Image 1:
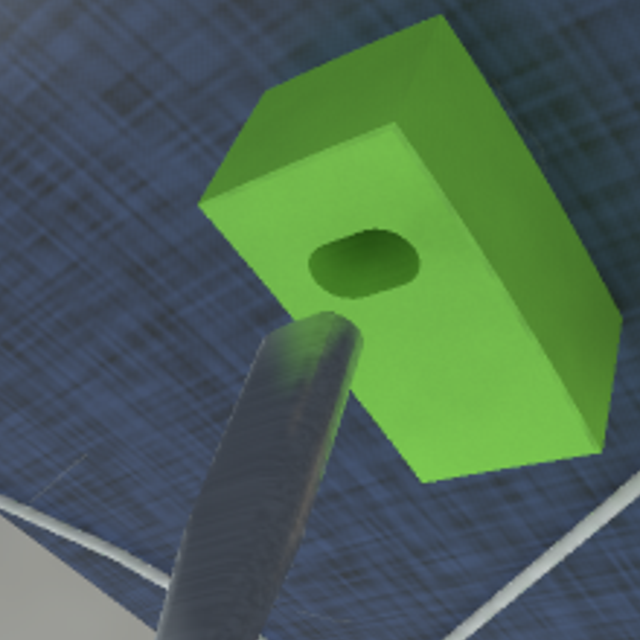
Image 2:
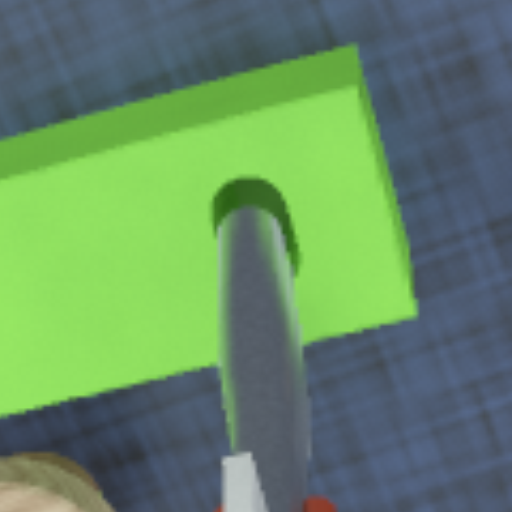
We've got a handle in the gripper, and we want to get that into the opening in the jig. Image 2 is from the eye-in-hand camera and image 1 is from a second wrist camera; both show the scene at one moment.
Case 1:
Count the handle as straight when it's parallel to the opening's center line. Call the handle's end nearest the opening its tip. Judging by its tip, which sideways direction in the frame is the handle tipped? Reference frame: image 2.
Left
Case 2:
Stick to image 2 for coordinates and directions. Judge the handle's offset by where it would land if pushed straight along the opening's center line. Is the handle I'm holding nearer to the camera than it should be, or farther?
It's nearer than it should be.
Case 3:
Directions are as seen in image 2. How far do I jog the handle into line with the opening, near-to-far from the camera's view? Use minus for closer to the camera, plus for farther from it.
+2.9 mm
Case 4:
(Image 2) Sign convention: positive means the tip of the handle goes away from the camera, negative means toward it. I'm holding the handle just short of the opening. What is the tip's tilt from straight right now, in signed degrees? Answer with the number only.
-3.8
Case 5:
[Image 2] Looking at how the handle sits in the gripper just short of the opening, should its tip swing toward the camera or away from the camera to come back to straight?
Its tip should swing 3.8° away from the camera.
